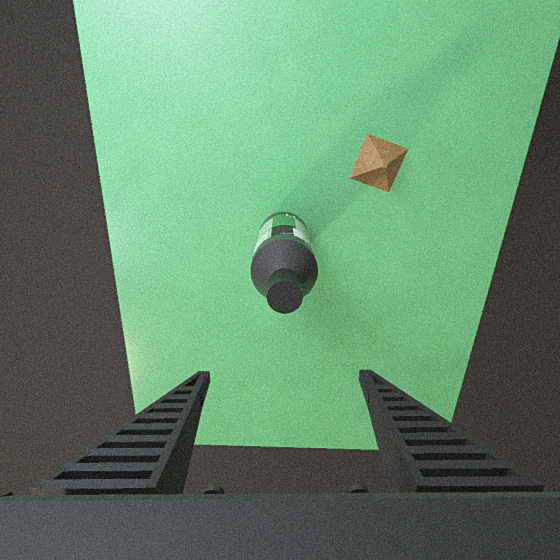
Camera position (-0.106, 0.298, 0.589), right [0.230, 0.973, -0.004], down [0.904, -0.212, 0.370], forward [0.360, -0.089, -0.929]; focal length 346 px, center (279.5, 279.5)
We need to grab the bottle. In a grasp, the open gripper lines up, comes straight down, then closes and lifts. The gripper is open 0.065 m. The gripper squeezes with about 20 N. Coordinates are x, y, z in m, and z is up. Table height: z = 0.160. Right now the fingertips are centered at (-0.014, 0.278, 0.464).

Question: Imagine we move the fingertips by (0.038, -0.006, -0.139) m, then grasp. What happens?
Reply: The fingers miss it, and close on air.

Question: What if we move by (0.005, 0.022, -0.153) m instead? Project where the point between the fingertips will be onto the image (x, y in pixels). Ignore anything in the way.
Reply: (309, 262)

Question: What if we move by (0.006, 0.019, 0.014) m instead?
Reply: (333, 399)

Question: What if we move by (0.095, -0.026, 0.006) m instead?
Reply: (277, 535)

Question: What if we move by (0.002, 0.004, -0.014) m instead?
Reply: (293, 358)

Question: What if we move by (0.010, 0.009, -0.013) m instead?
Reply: (306, 371)

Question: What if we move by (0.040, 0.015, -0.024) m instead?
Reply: (327, 401)

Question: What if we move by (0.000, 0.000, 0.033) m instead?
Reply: (285, 434)

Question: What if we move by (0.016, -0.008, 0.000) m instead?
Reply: (275, 406)
